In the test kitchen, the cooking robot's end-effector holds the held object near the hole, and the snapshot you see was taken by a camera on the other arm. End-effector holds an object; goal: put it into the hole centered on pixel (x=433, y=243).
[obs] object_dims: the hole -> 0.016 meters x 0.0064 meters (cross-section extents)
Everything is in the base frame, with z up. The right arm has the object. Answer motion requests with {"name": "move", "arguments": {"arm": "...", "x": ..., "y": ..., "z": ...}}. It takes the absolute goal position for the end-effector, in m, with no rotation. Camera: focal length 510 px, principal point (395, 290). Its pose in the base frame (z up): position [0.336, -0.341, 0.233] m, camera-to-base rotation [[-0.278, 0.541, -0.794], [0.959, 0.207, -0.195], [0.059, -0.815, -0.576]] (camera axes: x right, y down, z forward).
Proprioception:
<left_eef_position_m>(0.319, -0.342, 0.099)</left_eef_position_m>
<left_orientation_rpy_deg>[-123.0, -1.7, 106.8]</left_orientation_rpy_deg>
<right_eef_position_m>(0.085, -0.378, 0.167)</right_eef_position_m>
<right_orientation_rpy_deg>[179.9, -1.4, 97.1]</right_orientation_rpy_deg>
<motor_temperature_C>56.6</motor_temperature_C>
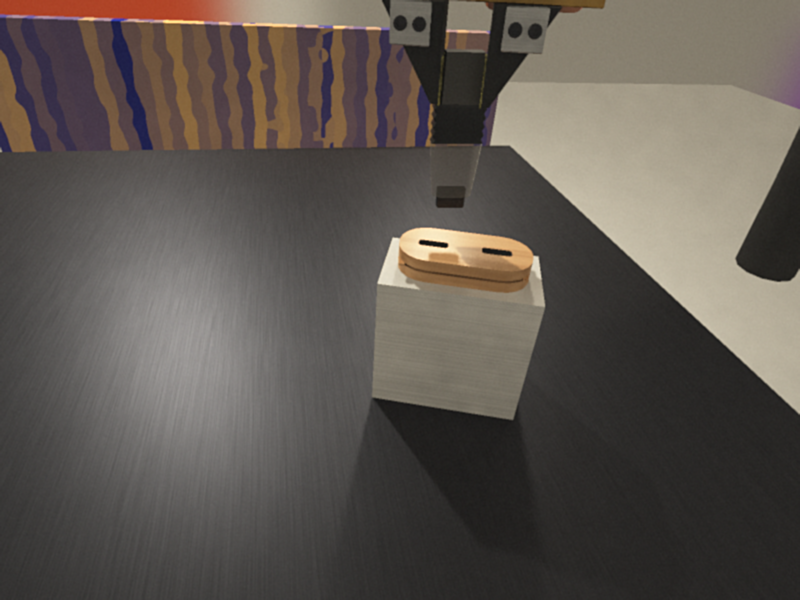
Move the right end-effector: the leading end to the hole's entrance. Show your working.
Now at (0.085, -0.378, 0.167)
Move by (0.015, -0.004, -0.016)
x: 0.085 + 0.015 = 0.100
y: -0.378 - 0.004 = -0.382
z: 0.167 - 0.016 = 0.151
So: {"name": "move", "arguments": {"arm": "right", "x": 0.100, "y": -0.382, "z": 0.151}}
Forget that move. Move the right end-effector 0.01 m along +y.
{"name": "move", "arguments": {"arm": "right", "x": 0.085, "y": -0.368, "z": 0.167}}
